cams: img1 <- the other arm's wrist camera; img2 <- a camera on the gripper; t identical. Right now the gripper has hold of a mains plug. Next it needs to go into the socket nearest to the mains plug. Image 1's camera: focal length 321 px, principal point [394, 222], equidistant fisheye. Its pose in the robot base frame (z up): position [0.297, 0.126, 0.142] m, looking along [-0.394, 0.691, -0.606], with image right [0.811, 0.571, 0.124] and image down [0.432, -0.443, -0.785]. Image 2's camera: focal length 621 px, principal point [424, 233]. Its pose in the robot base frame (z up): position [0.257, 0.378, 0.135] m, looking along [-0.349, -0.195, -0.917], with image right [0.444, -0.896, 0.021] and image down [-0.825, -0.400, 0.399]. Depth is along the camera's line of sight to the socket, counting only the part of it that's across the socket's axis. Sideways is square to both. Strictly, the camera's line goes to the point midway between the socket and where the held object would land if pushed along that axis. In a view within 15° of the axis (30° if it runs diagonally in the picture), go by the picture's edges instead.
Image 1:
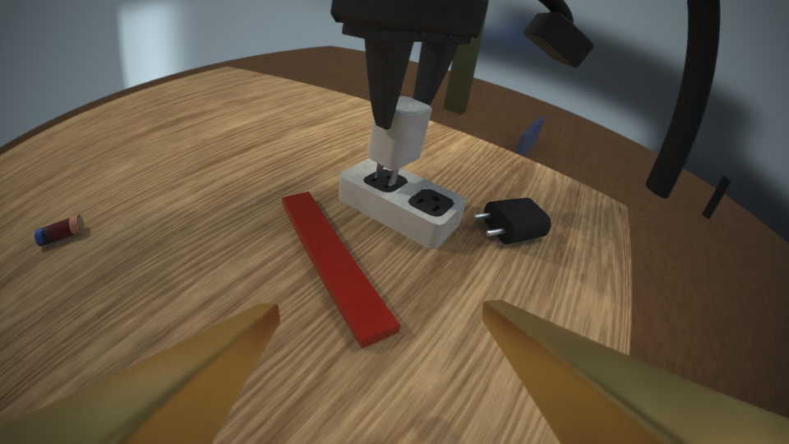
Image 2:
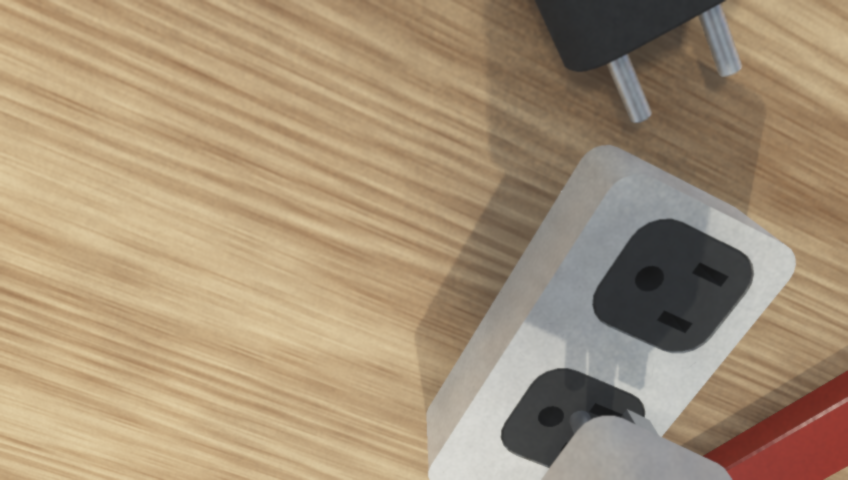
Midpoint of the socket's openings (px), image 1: [385, 180]
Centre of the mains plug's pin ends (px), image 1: [389, 178]
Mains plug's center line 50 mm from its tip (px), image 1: [402, 114]
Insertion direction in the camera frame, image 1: [-0.12, 0.79, 0.61]
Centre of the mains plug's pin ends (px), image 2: [600, 428]
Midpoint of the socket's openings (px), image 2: [572, 425]
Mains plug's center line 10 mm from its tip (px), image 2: [615, 458]
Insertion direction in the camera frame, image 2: [-0.02, -0.40, 0.92]
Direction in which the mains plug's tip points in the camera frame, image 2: [-0.04, -0.34, 0.94]
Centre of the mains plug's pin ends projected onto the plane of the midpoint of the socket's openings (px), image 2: [595, 414]
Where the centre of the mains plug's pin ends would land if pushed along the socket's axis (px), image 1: [388, 184]
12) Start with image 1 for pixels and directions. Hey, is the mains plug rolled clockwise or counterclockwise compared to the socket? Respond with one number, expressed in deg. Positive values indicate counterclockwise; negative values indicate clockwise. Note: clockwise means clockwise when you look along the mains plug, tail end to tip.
-2.8
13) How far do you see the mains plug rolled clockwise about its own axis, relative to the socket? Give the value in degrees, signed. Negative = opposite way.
2.8
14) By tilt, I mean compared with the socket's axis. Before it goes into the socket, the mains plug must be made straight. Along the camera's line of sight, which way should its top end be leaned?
Away from the camera
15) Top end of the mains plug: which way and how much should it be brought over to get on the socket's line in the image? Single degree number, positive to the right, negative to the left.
-3.3°
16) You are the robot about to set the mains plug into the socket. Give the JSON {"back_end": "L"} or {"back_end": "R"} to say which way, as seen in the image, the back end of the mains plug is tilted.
{"back_end": "R"}
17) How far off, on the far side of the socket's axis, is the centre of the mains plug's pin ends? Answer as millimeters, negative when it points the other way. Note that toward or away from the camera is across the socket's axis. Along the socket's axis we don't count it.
-5.3
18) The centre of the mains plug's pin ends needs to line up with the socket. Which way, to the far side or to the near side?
Far side
